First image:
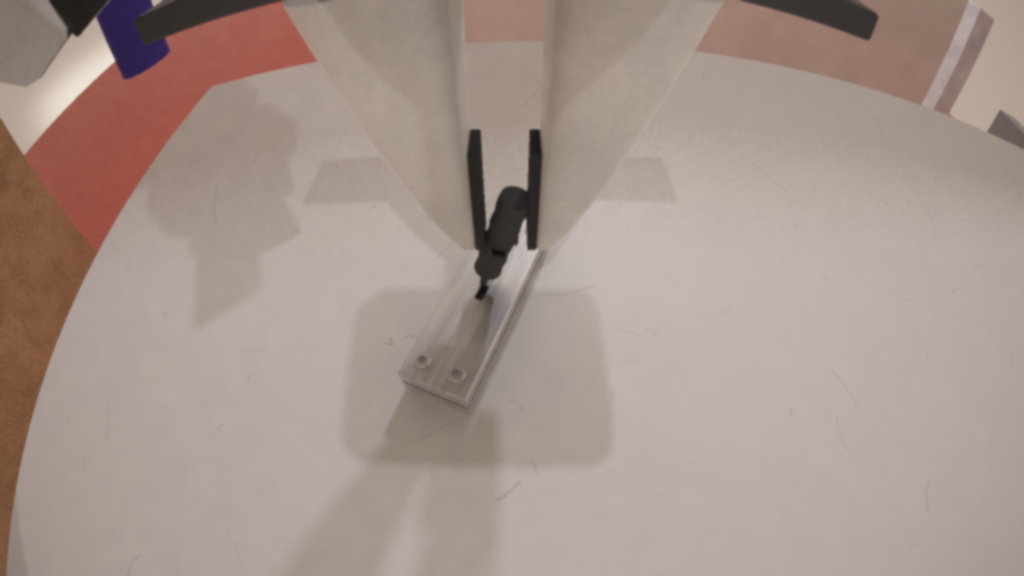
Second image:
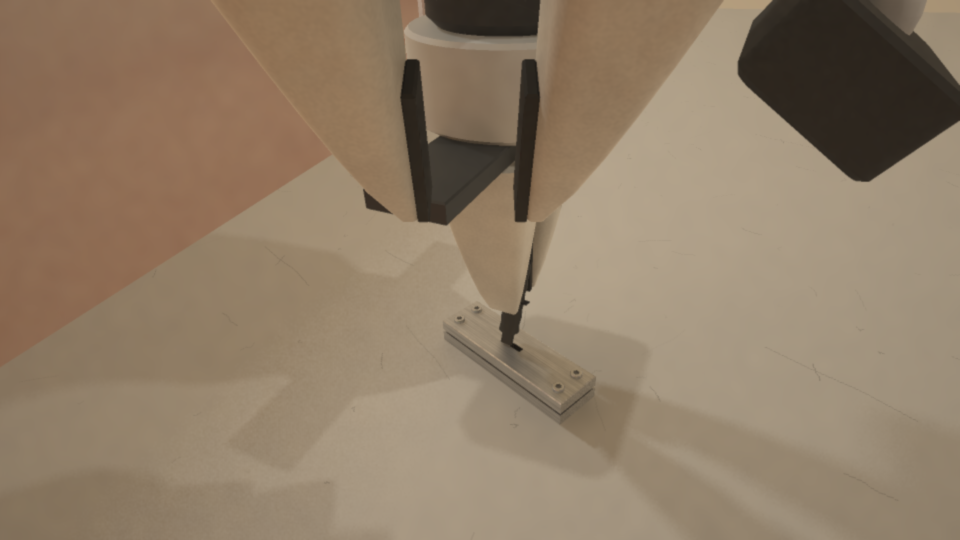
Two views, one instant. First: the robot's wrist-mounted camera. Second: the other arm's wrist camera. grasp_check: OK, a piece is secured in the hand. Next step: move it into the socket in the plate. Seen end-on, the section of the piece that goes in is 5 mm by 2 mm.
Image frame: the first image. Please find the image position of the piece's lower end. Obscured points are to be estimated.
(483, 278)
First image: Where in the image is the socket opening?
(481, 292)
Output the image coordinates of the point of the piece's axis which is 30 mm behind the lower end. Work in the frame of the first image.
(510, 212)
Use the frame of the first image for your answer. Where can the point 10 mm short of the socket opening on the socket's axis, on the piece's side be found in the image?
(479, 270)
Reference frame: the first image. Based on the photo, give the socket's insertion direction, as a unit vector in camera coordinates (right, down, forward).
[0.00, 0.59, 0.81]
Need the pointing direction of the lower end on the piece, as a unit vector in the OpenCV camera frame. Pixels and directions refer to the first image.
[-0.26, 0.51, 0.82]
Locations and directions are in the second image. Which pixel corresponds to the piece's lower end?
(506, 342)
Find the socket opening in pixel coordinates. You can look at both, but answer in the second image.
(516, 347)
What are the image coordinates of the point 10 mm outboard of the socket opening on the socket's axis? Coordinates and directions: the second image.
(516, 328)
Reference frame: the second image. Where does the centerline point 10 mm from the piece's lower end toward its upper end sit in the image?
(510, 320)
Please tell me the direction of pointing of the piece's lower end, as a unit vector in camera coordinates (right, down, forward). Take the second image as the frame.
[-0.14, 0.92, 0.37]
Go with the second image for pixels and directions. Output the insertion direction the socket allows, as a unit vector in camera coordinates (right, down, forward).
[0.04, 0.83, 0.56]
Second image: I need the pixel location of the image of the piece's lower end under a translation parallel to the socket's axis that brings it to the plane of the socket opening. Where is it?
(506, 343)
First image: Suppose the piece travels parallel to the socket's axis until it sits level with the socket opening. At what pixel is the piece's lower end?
(483, 279)
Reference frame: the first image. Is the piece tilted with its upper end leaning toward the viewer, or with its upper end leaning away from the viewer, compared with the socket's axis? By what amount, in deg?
Toward, 6°
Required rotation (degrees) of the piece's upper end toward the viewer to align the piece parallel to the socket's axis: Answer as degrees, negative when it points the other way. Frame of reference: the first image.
-6
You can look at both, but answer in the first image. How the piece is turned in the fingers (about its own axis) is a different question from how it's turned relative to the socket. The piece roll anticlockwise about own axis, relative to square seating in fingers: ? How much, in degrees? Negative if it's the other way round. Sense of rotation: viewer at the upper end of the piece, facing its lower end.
-3
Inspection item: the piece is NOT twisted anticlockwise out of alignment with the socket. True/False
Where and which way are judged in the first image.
False
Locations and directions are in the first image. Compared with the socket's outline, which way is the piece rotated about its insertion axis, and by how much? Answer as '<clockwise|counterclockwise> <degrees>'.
counterclockwise 19
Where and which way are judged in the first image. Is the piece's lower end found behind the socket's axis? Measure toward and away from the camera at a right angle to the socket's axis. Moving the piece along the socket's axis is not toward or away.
Yes
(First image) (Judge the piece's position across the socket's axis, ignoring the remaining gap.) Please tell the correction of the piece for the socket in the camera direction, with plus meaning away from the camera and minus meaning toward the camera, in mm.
-4.4 mm
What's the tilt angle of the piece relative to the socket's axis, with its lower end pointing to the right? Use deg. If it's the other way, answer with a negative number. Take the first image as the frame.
-14
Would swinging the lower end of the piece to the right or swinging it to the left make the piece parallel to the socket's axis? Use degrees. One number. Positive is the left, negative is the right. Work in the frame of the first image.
-14
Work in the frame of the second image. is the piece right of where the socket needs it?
no
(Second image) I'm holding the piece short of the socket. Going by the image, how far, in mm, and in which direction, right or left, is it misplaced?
3.9 mm, left
